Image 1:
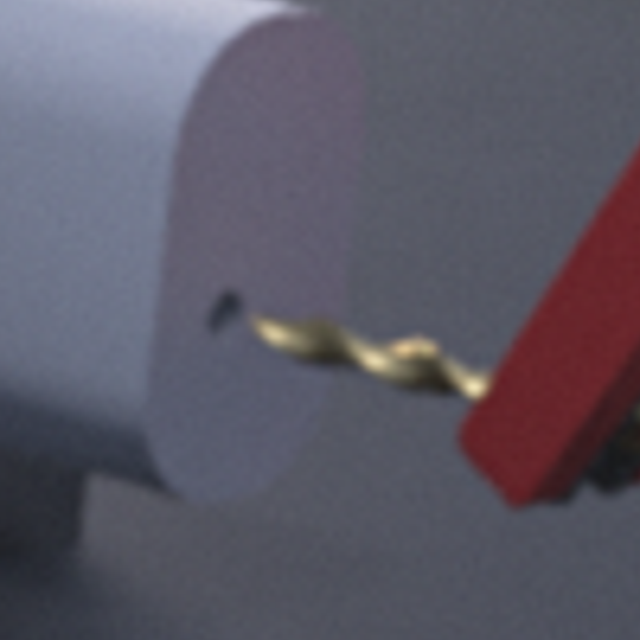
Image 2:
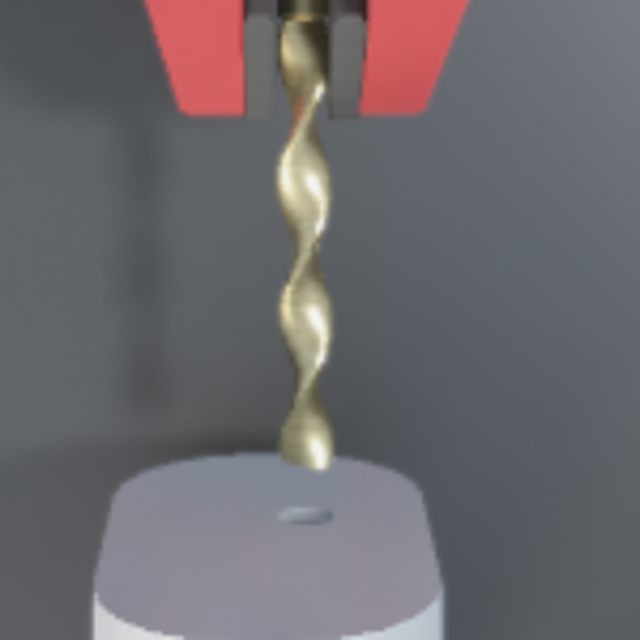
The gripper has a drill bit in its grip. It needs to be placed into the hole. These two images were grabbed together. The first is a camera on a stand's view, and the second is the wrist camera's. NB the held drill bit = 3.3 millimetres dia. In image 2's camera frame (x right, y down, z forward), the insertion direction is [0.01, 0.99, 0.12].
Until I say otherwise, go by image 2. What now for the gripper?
It's lined up and straight, so slide it straight in.
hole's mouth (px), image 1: x=225, y=316
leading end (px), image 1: x=266, y=327
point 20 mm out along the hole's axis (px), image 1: x=469, y=381
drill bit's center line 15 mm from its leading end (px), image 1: x=449, y=376
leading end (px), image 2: x=306, y=462
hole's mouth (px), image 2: x=306, y=516
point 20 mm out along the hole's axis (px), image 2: x=304, y=196
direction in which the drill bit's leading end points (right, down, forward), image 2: [0.01, 0.99, 0.12]
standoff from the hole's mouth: 3.4 mm
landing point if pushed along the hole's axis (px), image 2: x=306, y=516
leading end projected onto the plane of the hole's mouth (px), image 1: x=225, y=316
